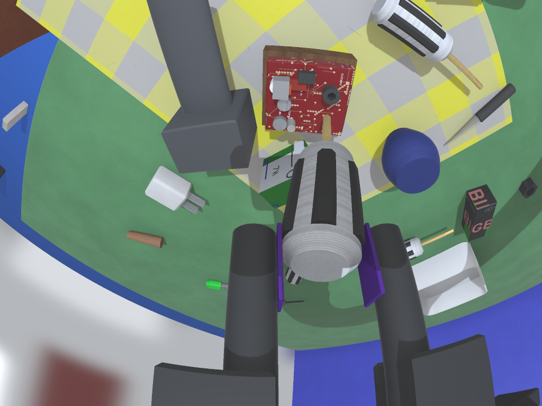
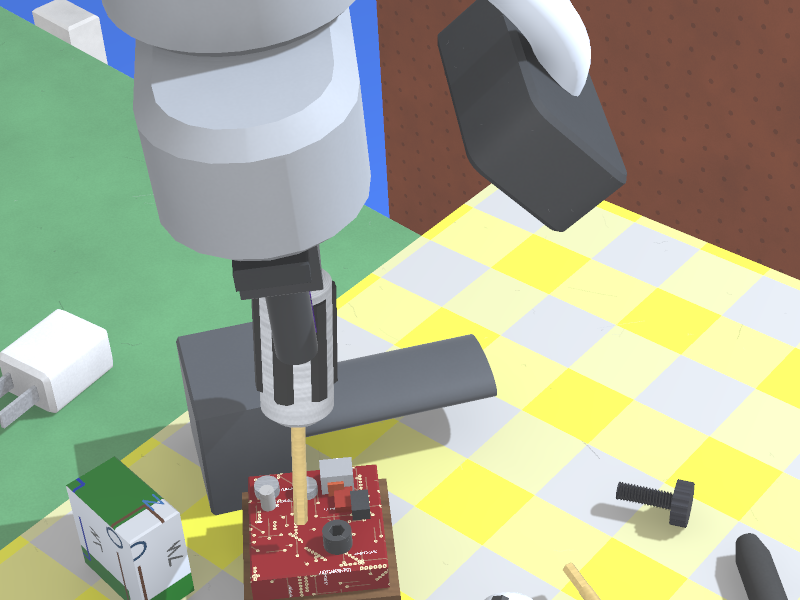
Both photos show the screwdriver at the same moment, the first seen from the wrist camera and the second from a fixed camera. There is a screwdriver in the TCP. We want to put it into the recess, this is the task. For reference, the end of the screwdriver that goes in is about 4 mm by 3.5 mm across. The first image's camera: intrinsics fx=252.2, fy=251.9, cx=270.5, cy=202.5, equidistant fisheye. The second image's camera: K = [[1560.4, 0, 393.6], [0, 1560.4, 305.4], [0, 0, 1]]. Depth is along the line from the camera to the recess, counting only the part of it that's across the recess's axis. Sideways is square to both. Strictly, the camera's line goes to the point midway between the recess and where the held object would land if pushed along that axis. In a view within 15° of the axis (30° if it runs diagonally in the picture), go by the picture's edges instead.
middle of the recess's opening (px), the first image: (331, 96)
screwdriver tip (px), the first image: (326, 117)
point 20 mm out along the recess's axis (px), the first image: (337, 115)
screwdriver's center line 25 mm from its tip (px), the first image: (326, 142)
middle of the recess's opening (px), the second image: (336, 530)
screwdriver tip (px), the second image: (300, 521)
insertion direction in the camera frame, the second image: [0.05, 0.78, 0.62]
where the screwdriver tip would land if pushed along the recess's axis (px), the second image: (301, 530)
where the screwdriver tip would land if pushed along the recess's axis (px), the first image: (326, 114)
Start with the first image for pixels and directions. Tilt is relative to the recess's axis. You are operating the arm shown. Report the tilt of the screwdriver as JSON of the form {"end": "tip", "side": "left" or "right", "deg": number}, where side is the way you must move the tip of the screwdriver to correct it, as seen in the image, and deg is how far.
{"end": "tip", "side": "left", "deg": 5}
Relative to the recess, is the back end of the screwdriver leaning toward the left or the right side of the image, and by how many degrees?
Toward the left side, 5 degrees
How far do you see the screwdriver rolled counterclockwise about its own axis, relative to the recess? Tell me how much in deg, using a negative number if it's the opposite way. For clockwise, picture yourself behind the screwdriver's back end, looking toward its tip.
0
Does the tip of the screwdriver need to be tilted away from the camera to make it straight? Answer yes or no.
no
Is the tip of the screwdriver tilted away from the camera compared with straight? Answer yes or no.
yes
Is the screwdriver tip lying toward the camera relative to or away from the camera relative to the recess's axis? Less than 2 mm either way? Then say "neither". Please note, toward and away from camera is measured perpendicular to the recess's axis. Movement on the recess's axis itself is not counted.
away
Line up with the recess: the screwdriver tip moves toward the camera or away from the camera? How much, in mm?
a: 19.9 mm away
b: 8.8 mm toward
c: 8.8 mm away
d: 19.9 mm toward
b
